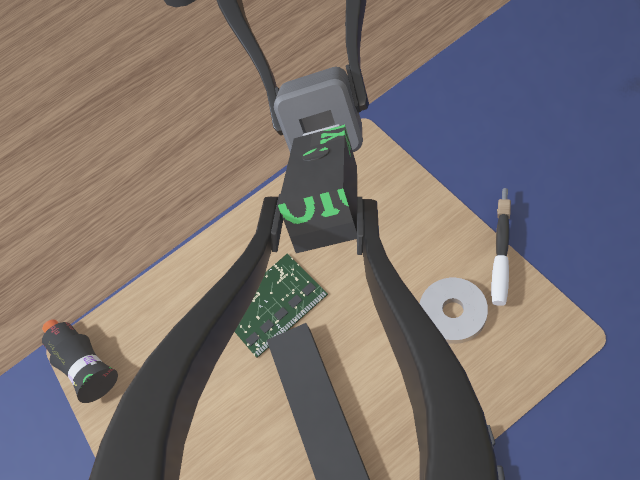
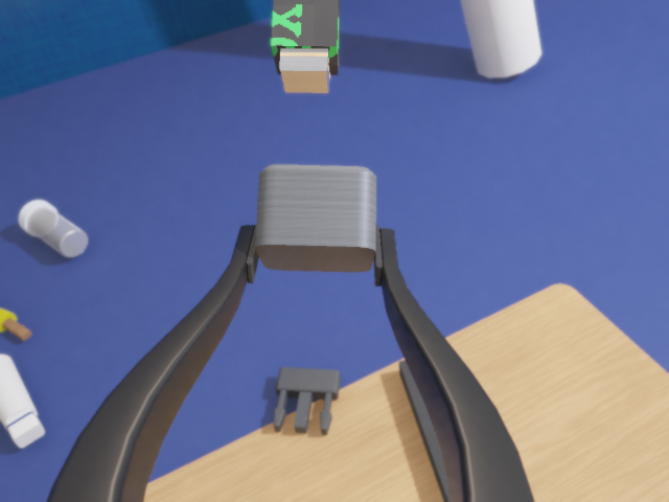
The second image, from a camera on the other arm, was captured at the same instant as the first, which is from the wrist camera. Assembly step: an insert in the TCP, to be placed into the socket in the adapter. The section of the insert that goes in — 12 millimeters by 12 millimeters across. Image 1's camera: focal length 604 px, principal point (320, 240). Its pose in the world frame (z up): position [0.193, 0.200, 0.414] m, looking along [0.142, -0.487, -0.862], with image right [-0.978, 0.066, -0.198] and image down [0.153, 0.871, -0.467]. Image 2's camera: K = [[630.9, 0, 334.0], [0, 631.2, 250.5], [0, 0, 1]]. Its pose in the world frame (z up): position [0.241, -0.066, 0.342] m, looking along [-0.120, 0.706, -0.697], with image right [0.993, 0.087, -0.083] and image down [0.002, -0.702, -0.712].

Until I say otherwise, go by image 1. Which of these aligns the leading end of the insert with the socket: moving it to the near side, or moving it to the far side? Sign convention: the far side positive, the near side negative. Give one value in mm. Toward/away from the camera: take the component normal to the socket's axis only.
4.7
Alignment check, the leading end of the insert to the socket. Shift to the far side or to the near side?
far side
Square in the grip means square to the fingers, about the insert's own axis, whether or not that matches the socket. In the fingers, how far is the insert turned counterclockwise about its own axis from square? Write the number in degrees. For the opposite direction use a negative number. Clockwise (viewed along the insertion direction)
17.3
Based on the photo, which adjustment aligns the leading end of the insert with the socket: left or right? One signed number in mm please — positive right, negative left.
-2.9
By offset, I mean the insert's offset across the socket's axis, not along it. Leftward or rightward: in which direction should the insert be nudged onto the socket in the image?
Leftward
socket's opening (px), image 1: (319, 130)
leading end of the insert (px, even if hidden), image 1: (326, 145)
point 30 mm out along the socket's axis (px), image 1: (315, 161)
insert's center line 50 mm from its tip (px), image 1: (319, 216)
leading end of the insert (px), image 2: (305, 82)
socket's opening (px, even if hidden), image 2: (319, 186)
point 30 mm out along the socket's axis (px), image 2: (323, 78)
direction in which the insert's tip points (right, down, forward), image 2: [-0.03, 0.97, -0.23]
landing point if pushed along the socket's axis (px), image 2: (301, 181)
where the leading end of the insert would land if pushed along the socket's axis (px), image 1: (329, 118)
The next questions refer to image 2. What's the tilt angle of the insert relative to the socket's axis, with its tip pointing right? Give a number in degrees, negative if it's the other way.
0.0
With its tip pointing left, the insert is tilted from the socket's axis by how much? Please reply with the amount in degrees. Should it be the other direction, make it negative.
0.0
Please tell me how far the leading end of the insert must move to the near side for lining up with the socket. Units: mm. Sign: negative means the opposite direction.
-2.8
